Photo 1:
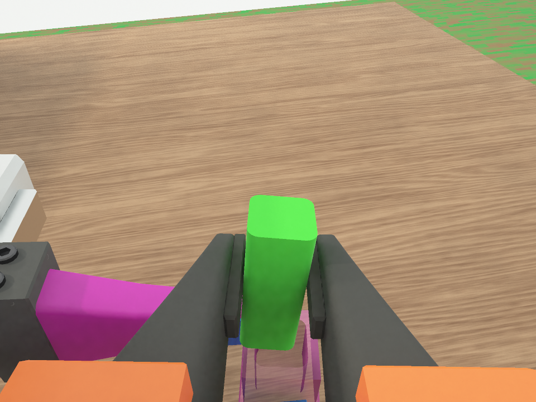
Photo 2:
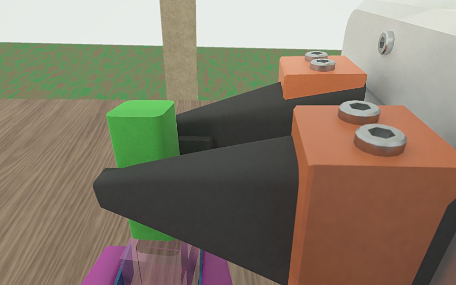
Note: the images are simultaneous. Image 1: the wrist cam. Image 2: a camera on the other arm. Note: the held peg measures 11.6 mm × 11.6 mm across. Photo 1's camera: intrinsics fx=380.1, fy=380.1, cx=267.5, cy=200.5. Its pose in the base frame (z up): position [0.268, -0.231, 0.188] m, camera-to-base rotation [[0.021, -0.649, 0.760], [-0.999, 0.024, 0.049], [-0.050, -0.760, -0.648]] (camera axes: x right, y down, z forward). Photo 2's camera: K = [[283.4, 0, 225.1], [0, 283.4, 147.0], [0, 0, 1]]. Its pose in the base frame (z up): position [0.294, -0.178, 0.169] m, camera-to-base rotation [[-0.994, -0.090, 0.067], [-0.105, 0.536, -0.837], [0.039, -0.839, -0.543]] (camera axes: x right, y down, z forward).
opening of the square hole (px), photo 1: (281, 341)
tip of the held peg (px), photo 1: (267, 325)
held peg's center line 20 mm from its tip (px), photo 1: (276, 259)
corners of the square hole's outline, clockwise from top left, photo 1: (256, 318), (305, 319), (308, 367), (253, 366)
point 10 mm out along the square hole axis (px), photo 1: (282, 317)
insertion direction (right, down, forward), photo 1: [-0.01, 0.76, 0.65]
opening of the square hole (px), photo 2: (162, 236)
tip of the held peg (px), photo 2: (159, 223)
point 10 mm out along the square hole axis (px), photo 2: (160, 209)
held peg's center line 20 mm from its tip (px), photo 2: (149, 153)
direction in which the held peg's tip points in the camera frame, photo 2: [0.02, 0.91, 0.42]
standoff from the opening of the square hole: 8.2 mm
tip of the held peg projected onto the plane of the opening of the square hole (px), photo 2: (161, 246)
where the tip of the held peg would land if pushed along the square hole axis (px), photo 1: (267, 344)
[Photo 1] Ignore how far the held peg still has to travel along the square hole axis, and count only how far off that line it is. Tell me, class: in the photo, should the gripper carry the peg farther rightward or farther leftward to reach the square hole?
It should carry it farther rightward.
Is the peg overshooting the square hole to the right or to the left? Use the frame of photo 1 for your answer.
left
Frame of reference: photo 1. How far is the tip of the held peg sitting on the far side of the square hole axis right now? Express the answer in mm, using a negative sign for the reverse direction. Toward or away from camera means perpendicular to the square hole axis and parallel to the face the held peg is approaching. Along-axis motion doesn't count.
-0.9
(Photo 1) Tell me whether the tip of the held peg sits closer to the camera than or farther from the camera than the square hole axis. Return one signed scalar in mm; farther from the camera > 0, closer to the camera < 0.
-0.9
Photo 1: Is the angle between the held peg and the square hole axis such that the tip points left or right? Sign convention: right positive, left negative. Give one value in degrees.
-4
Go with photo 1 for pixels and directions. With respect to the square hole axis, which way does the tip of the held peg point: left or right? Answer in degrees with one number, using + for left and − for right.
4
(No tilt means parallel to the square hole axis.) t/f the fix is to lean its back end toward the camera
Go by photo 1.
true
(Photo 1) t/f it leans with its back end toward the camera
false
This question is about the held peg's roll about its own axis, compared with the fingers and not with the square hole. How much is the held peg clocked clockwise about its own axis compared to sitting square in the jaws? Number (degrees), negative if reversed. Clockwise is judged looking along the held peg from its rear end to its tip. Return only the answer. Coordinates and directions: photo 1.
0
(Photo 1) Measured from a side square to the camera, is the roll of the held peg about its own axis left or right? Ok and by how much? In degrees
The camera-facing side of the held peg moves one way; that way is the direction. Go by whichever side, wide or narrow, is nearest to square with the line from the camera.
5 degrees right
